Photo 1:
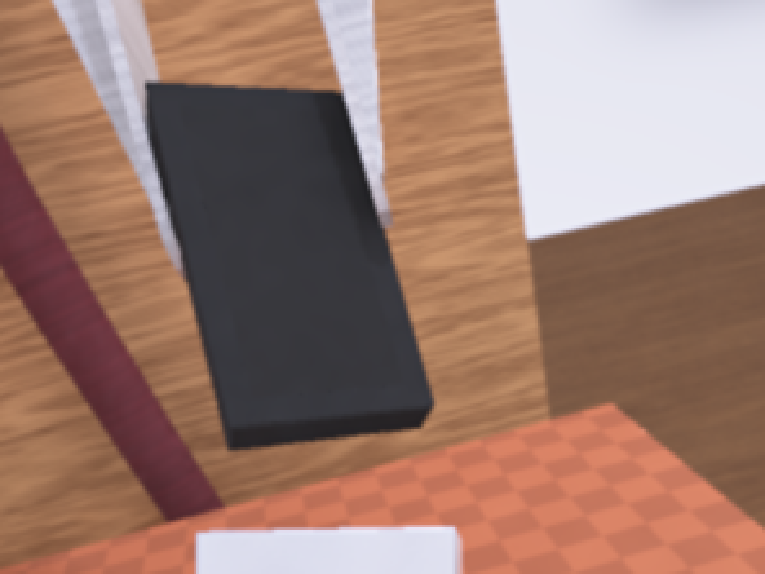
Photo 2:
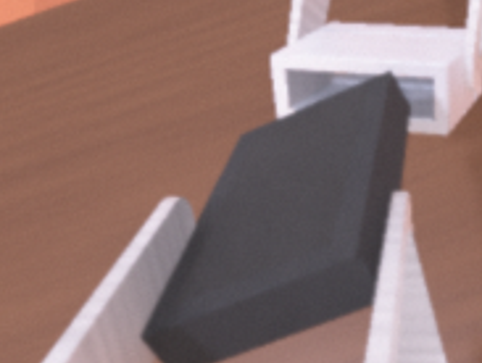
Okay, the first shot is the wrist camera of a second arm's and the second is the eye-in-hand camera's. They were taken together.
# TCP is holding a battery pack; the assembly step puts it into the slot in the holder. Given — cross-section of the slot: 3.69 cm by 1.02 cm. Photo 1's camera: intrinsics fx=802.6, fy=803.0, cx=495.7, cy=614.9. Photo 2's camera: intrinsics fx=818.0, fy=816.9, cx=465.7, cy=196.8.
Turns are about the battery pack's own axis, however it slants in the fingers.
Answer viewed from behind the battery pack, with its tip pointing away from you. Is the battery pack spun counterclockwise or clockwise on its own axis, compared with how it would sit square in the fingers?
Counterclockwise

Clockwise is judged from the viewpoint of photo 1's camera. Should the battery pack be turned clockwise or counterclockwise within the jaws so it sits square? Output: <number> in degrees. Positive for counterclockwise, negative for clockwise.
23
